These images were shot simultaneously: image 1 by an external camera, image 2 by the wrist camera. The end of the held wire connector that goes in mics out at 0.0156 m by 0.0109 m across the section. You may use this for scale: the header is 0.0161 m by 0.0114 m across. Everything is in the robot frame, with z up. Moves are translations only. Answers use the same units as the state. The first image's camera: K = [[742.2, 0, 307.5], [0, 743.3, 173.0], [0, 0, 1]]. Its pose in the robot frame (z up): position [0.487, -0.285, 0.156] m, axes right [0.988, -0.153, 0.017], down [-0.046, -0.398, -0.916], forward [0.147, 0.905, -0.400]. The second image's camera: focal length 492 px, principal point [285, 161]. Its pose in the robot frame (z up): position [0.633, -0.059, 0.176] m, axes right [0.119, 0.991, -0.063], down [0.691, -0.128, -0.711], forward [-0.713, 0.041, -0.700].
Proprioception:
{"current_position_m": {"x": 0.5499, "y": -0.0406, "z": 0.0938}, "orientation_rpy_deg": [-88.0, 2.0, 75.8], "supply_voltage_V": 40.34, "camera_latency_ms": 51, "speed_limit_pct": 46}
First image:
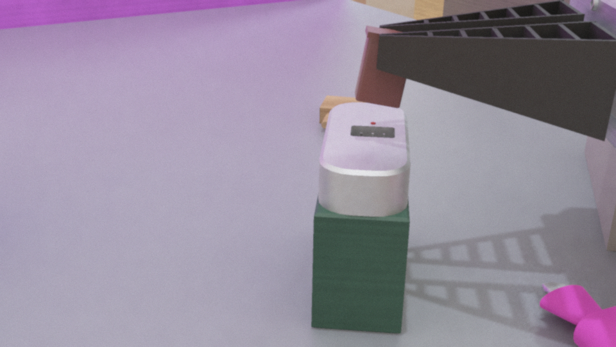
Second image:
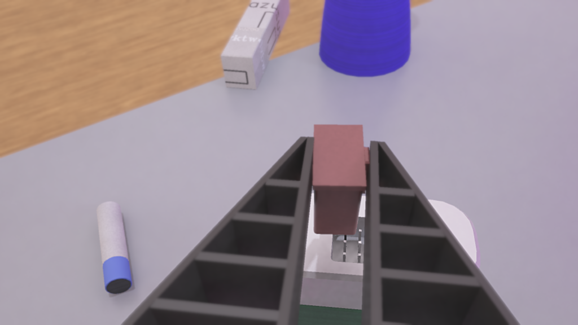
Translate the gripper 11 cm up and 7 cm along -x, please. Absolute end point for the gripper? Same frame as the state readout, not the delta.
{"x": 0.4799, "y": -0.0406, "z": 0.2038}
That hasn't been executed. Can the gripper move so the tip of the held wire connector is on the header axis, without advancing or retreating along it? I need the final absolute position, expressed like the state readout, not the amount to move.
{"x": 0.5504, "y": -0.0354, "z": 0.0938}
